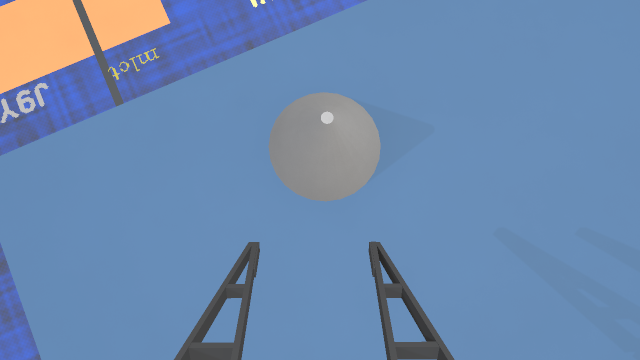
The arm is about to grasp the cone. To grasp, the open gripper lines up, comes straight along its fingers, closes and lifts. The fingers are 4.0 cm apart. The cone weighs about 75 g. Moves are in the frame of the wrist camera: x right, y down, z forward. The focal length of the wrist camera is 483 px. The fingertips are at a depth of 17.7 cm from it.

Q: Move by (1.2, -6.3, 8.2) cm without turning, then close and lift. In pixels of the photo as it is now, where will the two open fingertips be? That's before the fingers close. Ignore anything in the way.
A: (300, 108) and (374, 108)

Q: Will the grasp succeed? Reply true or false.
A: false

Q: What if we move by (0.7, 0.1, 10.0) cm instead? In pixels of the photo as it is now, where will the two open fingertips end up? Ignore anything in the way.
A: (293, 223) and (363, 223)

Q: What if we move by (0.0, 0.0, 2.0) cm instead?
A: (265, 239) and (363, 239)

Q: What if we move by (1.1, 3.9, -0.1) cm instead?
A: (289, 354) and (399, 354)

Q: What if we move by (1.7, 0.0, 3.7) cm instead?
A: (308, 235) and (398, 235)
